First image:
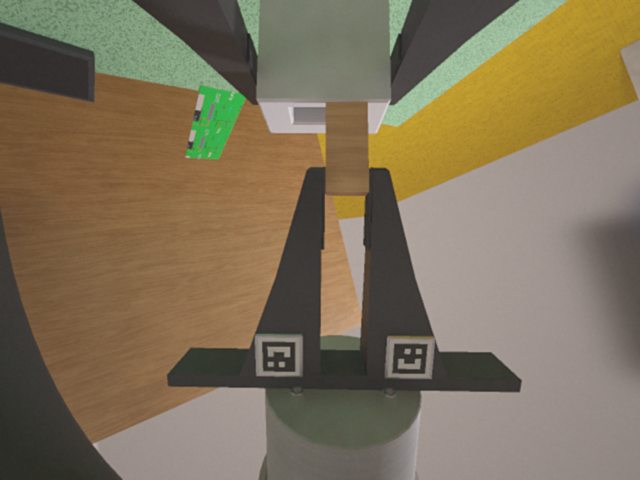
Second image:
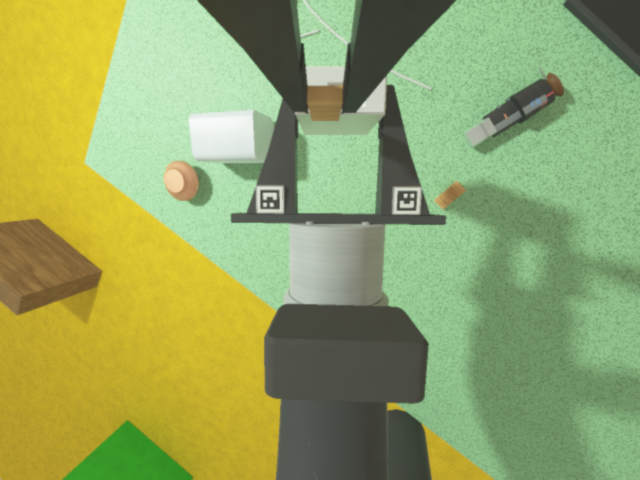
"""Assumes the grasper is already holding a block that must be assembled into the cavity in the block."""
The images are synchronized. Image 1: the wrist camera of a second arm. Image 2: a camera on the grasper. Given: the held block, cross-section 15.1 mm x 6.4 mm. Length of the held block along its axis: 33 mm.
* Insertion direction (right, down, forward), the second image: [0.02, -0.22, 0.97]
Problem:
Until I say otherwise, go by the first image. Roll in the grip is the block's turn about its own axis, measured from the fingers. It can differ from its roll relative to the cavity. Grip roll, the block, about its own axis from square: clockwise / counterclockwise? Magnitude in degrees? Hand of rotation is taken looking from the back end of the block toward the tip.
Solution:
0°
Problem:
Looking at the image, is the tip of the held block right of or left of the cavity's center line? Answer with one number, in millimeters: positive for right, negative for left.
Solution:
+11.8
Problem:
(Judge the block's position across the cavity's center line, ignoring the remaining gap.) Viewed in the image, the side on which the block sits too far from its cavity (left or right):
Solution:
Right
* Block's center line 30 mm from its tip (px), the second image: (325, 95)
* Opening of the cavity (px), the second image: (346, 94)
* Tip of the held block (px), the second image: (325, 114)
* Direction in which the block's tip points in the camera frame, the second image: [0.02, -0.21, 0.98]
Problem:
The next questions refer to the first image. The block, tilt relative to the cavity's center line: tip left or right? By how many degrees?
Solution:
0°
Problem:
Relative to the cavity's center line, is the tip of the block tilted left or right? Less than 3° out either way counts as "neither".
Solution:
neither
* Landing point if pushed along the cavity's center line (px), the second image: (325, 116)
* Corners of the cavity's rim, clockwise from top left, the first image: (290, 108), (340, 108), (338, 123), (293, 123)
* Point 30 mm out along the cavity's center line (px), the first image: (314, 187)
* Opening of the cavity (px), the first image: (315, 116)
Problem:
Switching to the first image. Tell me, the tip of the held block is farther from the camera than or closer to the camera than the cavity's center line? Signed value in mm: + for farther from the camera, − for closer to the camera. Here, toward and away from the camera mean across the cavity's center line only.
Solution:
-10.7
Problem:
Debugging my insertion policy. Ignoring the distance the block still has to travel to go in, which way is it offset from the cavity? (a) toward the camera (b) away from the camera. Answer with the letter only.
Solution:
a
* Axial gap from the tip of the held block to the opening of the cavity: 3.0 mm
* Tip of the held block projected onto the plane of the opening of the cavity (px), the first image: (345, 99)
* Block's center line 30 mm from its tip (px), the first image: (346, 186)
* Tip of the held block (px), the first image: (345, 106)
